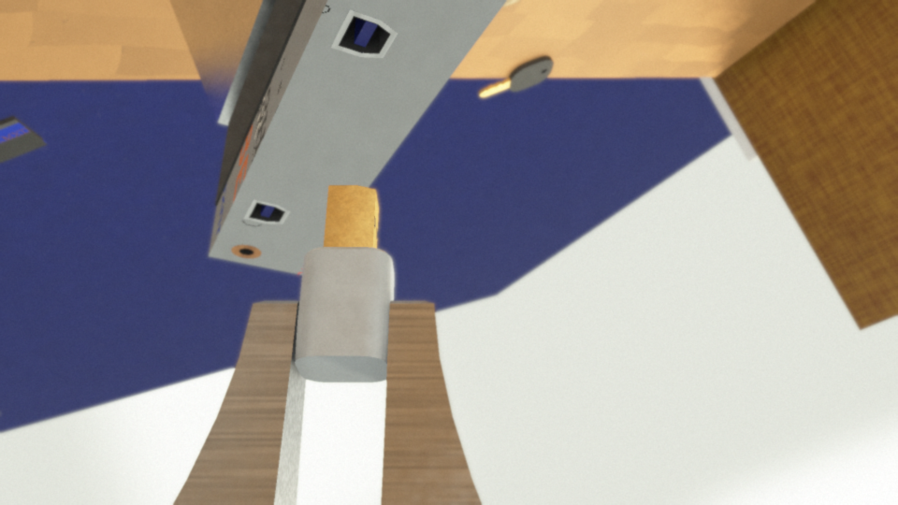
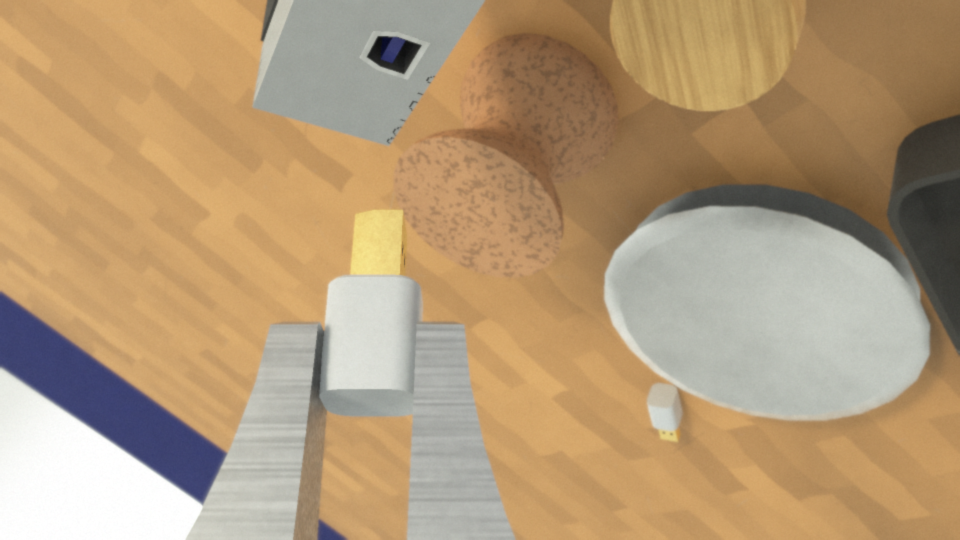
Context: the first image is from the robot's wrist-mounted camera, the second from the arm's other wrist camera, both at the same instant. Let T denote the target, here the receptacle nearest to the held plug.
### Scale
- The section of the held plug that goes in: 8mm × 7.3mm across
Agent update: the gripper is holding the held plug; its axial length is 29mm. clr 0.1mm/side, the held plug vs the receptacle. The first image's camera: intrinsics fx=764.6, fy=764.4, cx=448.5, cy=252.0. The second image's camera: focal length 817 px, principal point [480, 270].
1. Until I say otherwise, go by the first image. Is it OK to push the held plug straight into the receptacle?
No. Roll the held plug 26° clockwise, as seen from its rear end. Then push it straight in.
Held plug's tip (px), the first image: [354, 197]
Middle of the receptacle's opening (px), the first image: [365, 37]
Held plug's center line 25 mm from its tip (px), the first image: [345, 343]
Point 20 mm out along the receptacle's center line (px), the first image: [359, 126]
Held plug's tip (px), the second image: [381, 222]
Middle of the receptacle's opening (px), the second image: [392, 53]
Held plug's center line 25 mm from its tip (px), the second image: [371, 375]
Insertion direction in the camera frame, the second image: [0.00, -0.89, 0.47]
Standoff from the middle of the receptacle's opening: 34 mm
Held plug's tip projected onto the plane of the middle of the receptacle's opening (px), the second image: [392, 53]
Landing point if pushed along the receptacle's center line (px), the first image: [365, 37]
